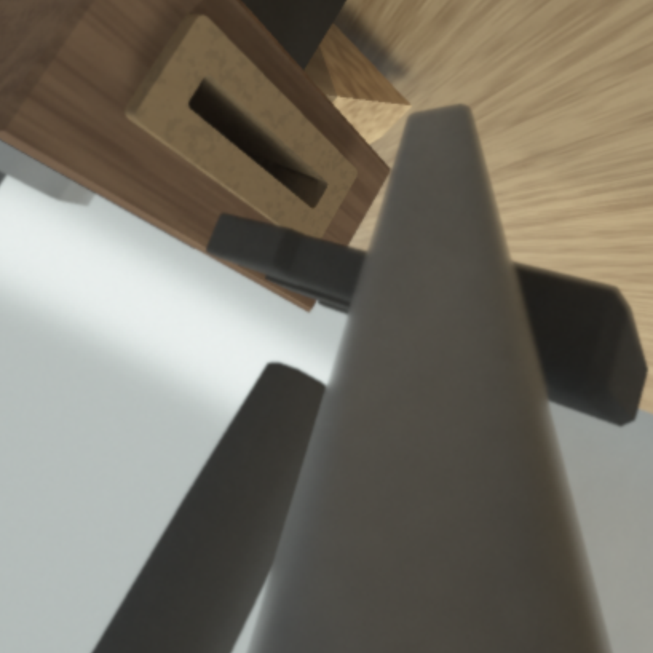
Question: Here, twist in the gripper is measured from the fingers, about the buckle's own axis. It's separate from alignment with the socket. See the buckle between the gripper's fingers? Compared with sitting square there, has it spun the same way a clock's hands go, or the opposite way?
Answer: It has spun the opposite way to a clock's hands, by 20°.
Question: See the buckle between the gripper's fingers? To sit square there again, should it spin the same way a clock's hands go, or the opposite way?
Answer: It should spin the same way as a clock's hands, by 20°.
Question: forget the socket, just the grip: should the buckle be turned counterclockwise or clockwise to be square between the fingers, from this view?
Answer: clockwise
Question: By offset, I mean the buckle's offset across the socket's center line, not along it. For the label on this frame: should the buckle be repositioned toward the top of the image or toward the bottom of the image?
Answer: Top
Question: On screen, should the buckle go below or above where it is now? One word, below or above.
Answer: above
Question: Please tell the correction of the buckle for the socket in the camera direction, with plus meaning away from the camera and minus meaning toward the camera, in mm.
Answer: +3 mm
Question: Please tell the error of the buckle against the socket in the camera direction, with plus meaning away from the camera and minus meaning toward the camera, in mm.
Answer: -3 mm
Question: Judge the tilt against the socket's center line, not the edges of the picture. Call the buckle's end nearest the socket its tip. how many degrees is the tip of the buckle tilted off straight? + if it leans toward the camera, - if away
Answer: +6°
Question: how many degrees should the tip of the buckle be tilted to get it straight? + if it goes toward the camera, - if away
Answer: -6°
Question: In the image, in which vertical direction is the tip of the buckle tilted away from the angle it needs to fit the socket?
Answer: Down
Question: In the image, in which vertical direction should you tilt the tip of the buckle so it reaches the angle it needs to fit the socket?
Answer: Up
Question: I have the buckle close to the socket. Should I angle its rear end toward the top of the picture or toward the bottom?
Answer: Bottom
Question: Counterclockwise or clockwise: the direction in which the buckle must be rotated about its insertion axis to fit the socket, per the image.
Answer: clockwise
